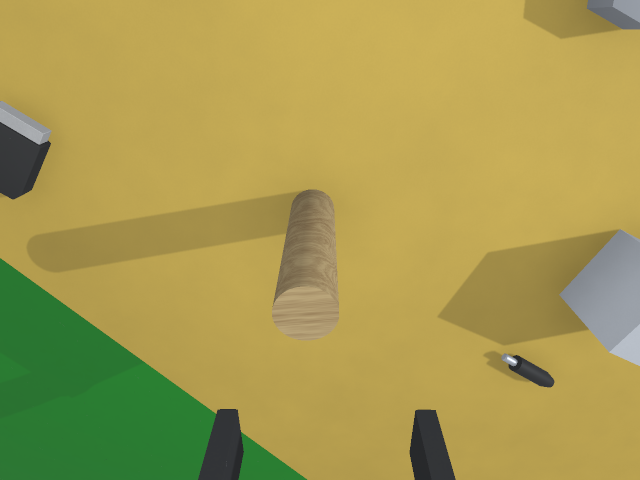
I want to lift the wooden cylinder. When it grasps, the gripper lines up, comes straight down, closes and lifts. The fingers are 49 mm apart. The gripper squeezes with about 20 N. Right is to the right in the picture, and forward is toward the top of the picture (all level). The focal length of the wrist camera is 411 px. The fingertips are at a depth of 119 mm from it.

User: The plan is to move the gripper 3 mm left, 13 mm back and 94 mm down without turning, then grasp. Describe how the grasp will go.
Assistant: A finger catches its edge, and pushes it aside.

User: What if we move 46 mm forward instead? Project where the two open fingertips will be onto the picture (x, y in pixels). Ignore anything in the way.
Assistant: (224, 296) and (431, 295)

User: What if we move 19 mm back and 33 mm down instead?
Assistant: (261, 386) and (390, 387)

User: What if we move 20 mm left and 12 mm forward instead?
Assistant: (164, 396) and (342, 396)

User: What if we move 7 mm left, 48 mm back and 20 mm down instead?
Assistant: (243, 467) and (370, 468)
